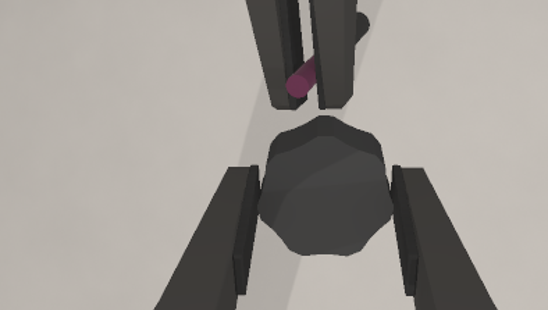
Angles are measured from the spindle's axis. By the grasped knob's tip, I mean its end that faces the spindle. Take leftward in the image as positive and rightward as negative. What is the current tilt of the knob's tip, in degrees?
15°
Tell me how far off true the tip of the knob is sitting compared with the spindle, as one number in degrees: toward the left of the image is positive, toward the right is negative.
15°
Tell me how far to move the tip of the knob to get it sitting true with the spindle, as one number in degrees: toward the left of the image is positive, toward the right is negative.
-15°
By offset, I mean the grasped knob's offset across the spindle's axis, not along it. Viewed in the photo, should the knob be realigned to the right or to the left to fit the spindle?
Left
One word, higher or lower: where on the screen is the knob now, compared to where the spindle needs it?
lower
